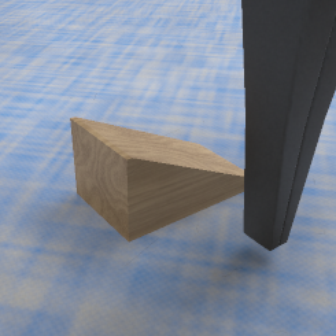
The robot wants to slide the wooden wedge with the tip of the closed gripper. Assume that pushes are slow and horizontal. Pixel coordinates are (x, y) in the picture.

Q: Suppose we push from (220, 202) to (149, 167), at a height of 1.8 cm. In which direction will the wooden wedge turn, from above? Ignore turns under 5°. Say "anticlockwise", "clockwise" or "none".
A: clockwise
